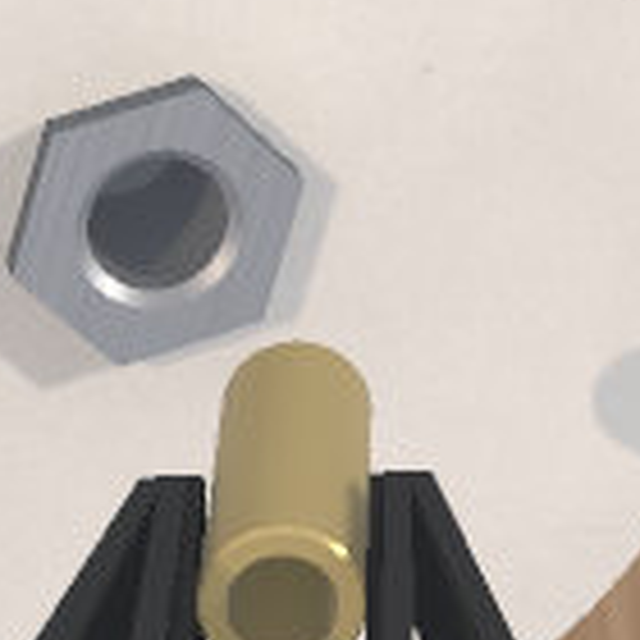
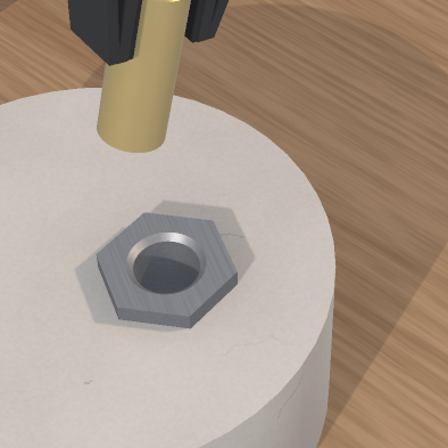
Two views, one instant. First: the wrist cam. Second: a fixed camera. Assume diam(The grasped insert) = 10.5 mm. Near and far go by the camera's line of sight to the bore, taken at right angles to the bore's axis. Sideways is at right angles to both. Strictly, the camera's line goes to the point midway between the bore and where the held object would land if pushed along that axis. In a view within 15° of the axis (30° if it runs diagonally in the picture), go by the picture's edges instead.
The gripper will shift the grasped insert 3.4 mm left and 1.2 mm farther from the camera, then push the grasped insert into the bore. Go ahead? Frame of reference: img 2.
Not yet. That move goes the wrong way. Tilt the grasped insert's rear end 12.9° left and 8.1° closer to the camera, pivoting on its leading end. Move the grasped insert 3.4 mm right and 1.2 mm farther from the camera. Then push it straight in.
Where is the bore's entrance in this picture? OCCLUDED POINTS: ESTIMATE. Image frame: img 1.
[160, 229]
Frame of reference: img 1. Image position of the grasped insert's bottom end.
[296, 409]
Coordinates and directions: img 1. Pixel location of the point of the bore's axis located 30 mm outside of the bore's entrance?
[237, 388]
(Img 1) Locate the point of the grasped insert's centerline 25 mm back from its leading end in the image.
[282, 596]
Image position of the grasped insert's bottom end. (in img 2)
[131, 131]
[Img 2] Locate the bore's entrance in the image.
[166, 262]
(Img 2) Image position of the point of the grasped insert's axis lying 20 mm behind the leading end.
[149, 17]
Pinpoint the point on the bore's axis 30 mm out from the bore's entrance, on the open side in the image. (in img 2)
[154, 138]
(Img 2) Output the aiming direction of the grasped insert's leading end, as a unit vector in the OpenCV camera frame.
[-0.19, 0.71, 0.68]
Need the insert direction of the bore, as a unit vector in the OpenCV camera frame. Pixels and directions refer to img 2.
[0.01, 0.59, 0.80]
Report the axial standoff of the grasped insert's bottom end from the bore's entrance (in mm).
33.2 mm
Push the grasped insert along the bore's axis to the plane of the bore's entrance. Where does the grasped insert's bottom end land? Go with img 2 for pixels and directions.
[147, 270]
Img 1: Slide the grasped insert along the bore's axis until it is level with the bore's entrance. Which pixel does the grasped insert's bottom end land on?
[203, 232]
